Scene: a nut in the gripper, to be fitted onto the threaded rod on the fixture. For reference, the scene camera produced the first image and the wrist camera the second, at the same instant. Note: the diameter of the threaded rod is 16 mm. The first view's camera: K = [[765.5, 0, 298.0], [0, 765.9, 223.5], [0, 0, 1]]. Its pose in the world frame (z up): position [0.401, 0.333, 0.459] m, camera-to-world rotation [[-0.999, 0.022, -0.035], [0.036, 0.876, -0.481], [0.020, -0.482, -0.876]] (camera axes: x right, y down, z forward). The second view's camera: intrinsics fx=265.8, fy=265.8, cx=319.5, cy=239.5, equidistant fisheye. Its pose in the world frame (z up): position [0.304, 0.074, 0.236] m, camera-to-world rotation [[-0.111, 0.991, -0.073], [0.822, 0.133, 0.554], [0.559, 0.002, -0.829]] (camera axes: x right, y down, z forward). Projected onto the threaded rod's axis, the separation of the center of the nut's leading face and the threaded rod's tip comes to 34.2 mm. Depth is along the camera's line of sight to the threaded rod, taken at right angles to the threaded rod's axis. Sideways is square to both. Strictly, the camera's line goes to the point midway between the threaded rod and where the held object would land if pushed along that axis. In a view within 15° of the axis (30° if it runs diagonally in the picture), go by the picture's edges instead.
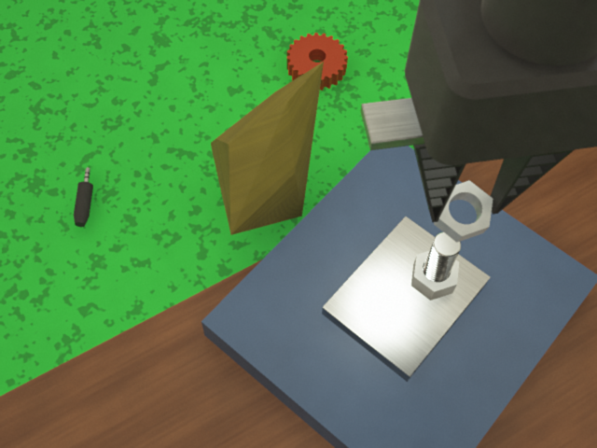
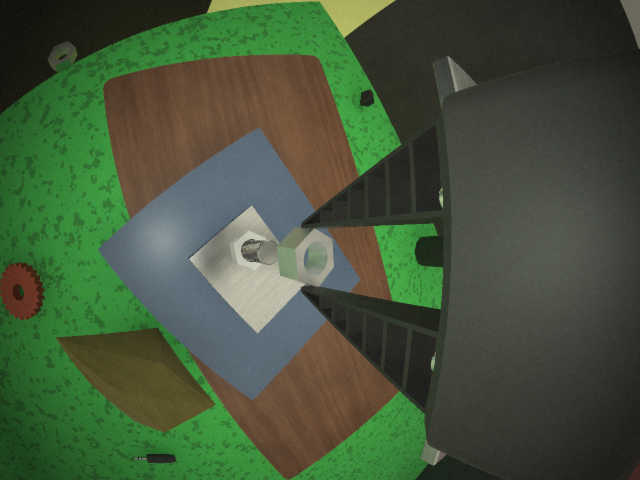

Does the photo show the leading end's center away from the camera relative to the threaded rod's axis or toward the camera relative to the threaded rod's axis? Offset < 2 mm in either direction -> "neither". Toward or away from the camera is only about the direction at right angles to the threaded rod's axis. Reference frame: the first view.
neither

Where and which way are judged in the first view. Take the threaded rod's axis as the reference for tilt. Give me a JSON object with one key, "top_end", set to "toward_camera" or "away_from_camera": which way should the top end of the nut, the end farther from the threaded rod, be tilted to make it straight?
{"top_end": "away_from_camera"}

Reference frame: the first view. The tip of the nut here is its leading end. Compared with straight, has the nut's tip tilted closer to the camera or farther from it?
Farther from the camera.

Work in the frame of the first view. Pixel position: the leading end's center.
(460, 215)

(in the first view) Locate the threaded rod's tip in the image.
(447, 243)

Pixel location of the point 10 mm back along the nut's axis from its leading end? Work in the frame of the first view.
(464, 210)

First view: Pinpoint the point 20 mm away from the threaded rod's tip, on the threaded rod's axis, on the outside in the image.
(454, 226)

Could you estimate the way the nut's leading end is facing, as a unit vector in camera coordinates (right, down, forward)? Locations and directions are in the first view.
[0.01, 0.25, 0.97]

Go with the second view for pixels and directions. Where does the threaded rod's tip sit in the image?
(269, 252)

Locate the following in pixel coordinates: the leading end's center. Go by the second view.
(297, 255)

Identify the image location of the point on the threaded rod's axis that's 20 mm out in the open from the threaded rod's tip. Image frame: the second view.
(283, 254)

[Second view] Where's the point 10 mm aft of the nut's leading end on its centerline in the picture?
(310, 257)

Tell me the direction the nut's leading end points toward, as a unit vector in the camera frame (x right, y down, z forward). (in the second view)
[-0.74, -0.07, 0.67]

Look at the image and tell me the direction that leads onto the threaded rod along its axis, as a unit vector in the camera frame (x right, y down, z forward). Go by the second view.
[-0.56, 0.00, 0.83]

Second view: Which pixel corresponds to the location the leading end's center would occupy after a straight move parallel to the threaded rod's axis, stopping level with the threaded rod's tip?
(270, 252)

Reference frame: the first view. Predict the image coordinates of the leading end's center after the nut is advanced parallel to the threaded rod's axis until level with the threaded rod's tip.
(447, 245)
